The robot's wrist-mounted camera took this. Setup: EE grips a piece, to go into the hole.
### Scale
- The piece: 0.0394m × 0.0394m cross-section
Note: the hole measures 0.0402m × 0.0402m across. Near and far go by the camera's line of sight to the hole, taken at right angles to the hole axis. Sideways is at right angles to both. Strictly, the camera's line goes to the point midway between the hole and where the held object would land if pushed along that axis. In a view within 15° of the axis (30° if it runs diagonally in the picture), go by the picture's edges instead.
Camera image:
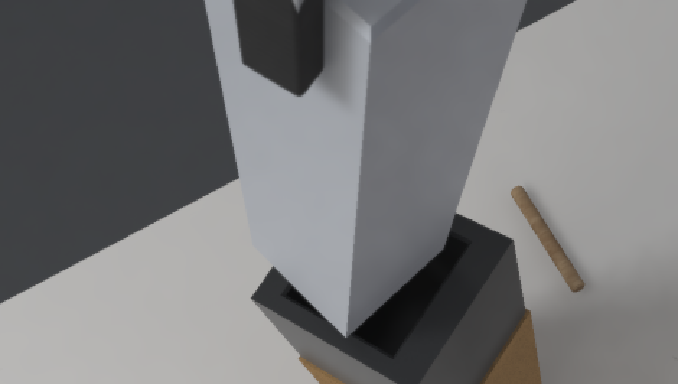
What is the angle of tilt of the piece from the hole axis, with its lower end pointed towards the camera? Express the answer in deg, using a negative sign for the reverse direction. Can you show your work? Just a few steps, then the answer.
Lower end at (347, 248)
50 mm back along its center line: (352, 169)
If it were straight, that would be at (298, 159)
The difference has a component of 30.3 px nearer to the camera
At about 3.44 px/mm, that's 30.3 / 3.44 = 8.8 mm
Its top leans asin(8.8 / 50) = 10° that way, so its lower end points further from the camera
So: -10
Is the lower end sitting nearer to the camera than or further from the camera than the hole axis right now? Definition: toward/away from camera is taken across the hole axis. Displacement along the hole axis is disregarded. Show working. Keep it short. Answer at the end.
Lower end at (347, 248), hole at (374, 268)
Gap along the axis ≈ 8.8 mm
Pushed straight in, it lands at (354, 261)
Its miss has a component of 16.2 px further from the camera
Scale that way ≈ 2.94 px/mm
Offset = 16.2 / 2.94 = 5.5 mm
So: Further
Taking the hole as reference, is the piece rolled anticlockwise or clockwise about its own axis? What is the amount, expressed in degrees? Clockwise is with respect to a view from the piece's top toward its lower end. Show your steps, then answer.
Across its lower end, its midline runs from (304, 206) to (392, 291)
Matched to the hole, that would run from (295, 215) to (400, 281)
So it's rolled about 12° clockwise
So: Clockwise, 12 degrees
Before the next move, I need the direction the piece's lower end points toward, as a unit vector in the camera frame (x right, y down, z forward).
[0.04, 0.27, 0.96]
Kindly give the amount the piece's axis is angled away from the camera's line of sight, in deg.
22 degrees
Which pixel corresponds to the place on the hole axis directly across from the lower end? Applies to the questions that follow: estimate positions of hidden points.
(367, 256)
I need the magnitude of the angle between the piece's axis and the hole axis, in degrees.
16 degrees
